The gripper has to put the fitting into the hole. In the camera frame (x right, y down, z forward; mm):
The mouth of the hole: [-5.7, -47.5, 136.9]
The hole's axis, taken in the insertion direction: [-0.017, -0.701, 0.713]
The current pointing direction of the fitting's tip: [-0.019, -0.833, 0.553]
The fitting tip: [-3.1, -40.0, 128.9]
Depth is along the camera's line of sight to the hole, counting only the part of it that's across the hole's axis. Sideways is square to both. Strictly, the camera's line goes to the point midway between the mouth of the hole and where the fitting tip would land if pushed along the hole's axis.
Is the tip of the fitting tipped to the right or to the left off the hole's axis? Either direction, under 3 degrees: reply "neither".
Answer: neither
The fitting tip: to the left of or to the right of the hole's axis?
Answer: Right
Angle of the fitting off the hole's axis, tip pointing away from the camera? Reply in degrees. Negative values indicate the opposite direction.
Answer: -12
